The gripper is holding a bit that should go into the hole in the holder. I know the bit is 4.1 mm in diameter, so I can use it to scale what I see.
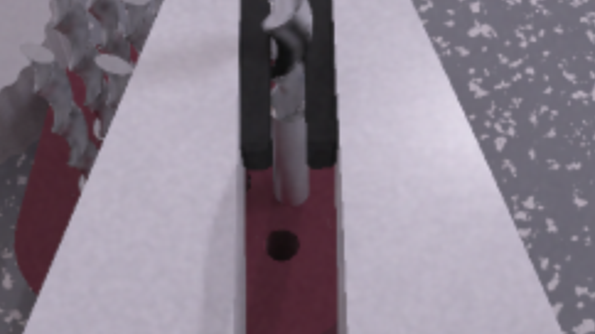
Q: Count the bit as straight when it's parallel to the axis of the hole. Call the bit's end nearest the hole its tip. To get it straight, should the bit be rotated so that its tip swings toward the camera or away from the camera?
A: Toward the camera
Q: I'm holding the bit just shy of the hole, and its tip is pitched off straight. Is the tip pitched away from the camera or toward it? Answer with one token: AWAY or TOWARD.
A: AWAY
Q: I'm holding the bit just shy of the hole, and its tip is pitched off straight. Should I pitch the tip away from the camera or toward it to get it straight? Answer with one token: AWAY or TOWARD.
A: TOWARD
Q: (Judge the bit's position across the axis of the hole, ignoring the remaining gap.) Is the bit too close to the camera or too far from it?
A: Too close
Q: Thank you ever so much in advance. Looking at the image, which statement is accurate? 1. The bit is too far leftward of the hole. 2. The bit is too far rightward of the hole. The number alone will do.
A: 2
